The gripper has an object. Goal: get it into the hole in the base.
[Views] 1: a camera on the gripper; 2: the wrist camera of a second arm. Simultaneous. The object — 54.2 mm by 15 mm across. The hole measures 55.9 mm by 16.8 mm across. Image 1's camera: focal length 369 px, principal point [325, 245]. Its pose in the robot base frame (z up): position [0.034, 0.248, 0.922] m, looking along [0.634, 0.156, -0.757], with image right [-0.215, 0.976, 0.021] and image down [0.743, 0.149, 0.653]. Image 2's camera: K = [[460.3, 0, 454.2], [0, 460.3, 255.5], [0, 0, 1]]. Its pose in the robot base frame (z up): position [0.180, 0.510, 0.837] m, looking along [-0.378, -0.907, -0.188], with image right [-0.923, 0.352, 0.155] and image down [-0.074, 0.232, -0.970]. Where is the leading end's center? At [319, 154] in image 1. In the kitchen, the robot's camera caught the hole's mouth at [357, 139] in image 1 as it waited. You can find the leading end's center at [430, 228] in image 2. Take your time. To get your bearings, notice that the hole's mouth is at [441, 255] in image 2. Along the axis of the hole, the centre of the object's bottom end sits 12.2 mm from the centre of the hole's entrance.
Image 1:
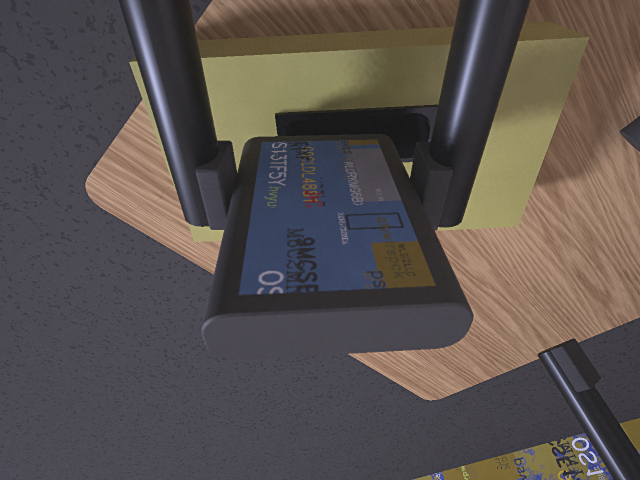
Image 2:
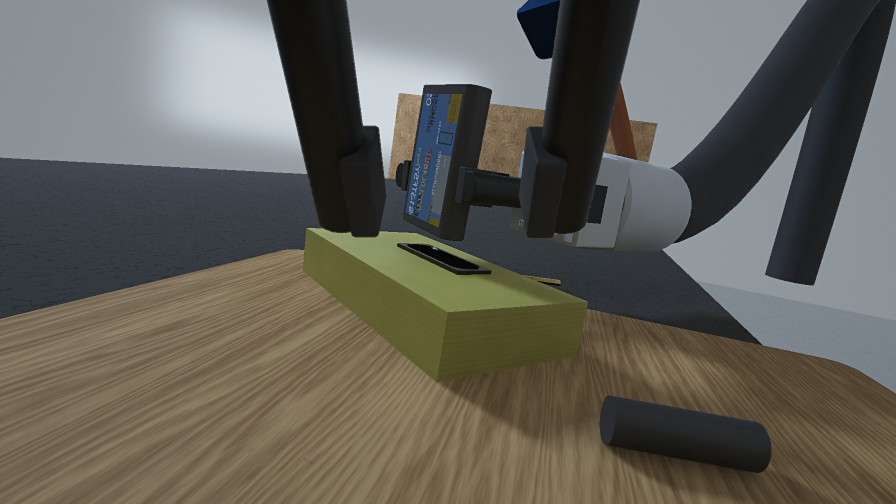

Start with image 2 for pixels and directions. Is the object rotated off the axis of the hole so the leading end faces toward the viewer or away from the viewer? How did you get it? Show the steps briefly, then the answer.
If it were straight, the object would be seen about 82° from end-on
It's seen about 80° from end-on
Its rear end leans 82 - 80 = 2° toward the viewer, so its leading end points away from the viewer
Answer: Away

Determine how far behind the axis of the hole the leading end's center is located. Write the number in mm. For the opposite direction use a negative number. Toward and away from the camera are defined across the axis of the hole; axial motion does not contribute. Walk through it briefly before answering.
Image 2: leading end at [430, 228], hole at [441, 255]
Image 1: leading end at [319, 154], hole at [357, 139]
Let g be the gap along the axis, d the offset away from image 2's camera, and s the offset to the right in image 2
s ≈ -8.0 mm
In image 2 it looks 14.3 mm out along the axis: 0.98 g + 0.19 d = 14.3
In image 1 it looks 2.1 mm out along the axis: 0.43 g - 0.65 d - 0.63 s = 2.1
Solving: g = 12.2 mm, d = 12.6 mm
Answer: 12.6

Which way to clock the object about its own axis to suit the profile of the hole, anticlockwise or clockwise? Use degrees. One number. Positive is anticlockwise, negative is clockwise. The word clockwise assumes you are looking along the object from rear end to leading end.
3
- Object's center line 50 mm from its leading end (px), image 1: [329, 243]
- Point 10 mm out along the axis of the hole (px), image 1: [359, 151]
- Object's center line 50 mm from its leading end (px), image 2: [446, 140]
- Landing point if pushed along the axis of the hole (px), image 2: [427, 249]
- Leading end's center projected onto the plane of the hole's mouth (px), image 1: [318, 139]
